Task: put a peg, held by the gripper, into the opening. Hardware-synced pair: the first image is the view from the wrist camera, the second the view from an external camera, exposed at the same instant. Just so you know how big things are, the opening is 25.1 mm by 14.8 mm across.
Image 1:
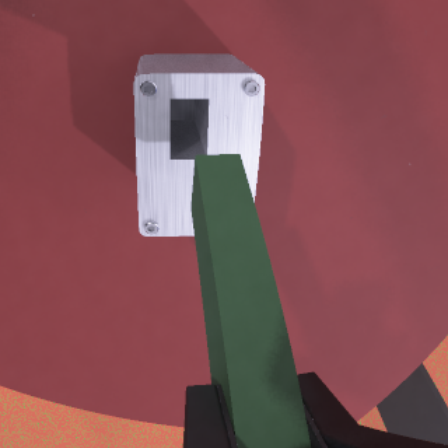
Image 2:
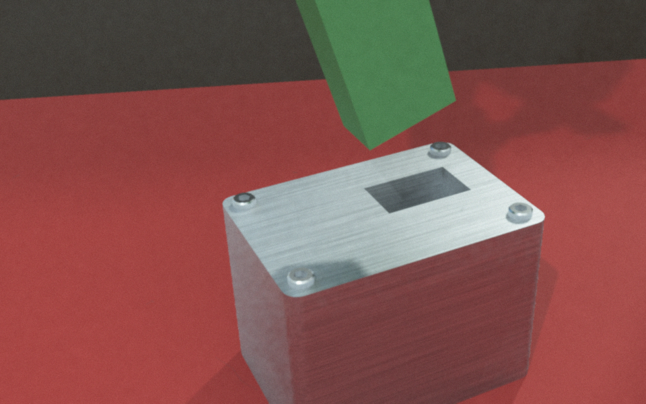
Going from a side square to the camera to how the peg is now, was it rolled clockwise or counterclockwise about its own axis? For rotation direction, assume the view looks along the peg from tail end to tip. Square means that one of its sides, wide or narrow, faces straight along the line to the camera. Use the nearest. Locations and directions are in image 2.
Counterclockwise
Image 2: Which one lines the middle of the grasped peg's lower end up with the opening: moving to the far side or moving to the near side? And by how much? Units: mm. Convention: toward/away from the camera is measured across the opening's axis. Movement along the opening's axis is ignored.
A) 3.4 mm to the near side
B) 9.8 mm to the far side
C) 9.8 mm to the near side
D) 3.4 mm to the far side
B
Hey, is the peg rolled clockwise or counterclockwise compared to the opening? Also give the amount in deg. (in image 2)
0.0°
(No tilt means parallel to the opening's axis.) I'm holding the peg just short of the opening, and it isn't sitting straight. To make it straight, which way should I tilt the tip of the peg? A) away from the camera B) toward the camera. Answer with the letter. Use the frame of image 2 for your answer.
B
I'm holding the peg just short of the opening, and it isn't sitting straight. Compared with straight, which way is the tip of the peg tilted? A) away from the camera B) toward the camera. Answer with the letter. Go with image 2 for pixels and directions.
A
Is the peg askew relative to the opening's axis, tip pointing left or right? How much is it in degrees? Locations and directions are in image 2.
Right, 14.8°
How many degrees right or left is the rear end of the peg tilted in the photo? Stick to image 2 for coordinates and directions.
14.8° left.
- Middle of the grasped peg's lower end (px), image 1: x=214, y=182
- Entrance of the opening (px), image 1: x=189, y=129
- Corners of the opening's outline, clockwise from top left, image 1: x=170, y=98, x=209, y=98, x=207, y=159, x=170, y=159
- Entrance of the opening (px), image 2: x=417, y=189
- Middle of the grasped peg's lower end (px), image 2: x=398, y=113
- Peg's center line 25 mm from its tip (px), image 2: x=370, y=26
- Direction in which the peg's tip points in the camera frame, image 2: [0.31, 0.73, 0.61]
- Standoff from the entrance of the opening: 27.3 mm
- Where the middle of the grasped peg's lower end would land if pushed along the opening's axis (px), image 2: x=398, y=207
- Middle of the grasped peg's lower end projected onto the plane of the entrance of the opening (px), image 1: x=204, y=151
